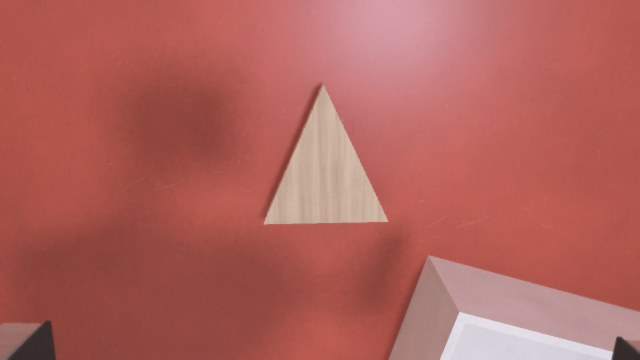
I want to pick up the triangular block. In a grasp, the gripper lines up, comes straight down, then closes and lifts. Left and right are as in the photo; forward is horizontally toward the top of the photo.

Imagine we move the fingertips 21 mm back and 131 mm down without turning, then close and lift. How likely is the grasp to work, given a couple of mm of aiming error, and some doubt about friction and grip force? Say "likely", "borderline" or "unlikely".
borderline
